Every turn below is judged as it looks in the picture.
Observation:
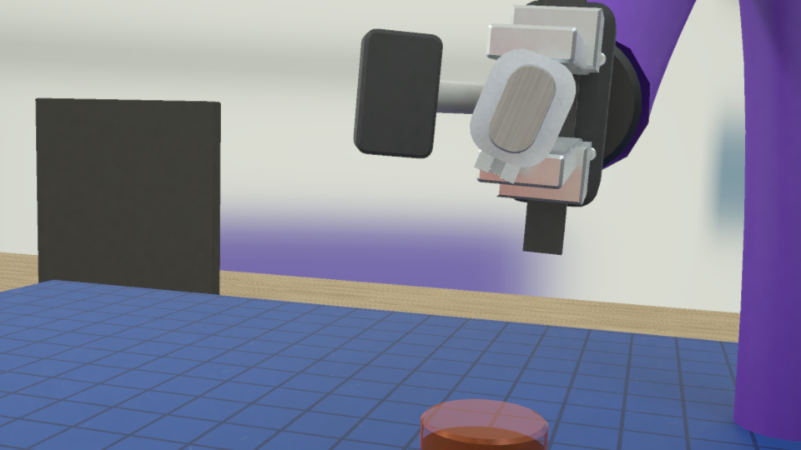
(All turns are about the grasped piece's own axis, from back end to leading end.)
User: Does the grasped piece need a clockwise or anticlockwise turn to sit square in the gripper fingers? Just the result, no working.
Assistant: anticlockwise

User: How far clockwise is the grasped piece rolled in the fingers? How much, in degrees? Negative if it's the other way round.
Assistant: 18.6
